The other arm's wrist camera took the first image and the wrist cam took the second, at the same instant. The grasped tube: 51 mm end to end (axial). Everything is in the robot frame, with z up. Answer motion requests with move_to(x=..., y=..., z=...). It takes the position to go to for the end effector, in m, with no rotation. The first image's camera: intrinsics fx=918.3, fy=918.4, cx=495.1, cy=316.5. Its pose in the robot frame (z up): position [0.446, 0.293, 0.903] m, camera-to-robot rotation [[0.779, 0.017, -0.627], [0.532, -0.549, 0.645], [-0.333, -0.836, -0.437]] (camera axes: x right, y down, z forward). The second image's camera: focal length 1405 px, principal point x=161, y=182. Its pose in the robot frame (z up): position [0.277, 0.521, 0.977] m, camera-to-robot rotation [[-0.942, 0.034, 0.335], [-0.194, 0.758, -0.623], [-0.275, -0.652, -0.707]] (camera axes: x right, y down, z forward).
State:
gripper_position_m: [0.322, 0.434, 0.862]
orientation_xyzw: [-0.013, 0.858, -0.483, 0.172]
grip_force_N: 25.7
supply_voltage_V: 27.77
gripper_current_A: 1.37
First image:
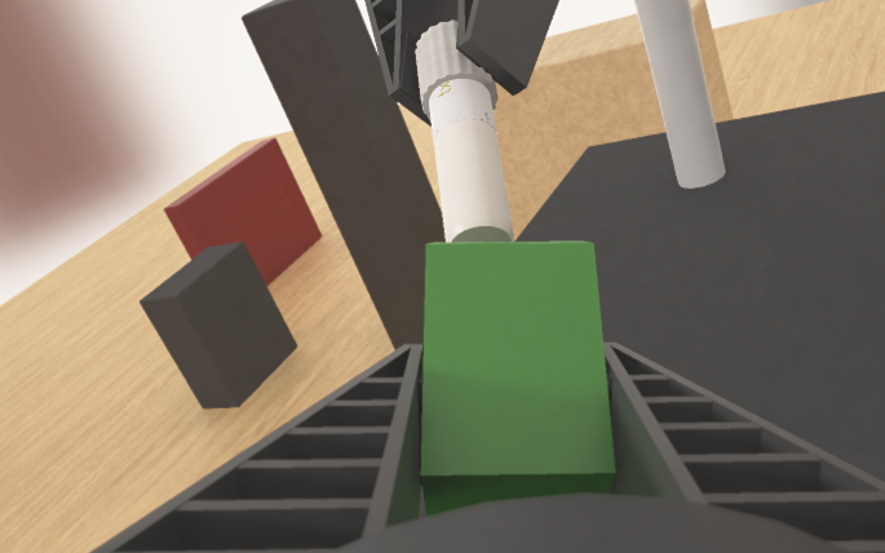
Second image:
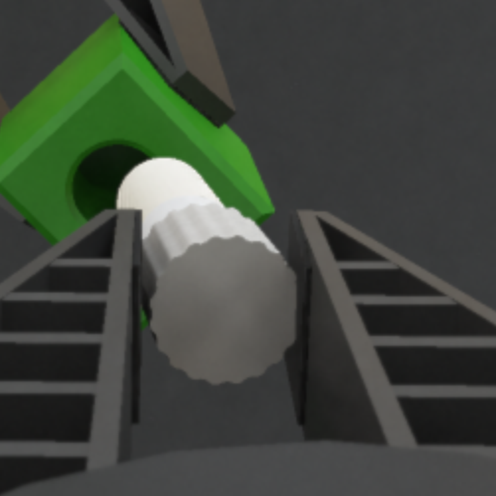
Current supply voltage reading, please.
27.77 V

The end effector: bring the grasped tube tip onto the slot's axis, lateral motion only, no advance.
move_to(x=0.328, y=0.436, z=0.863)

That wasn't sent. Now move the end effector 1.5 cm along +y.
move_to(x=0.322, y=0.449, z=0.862)
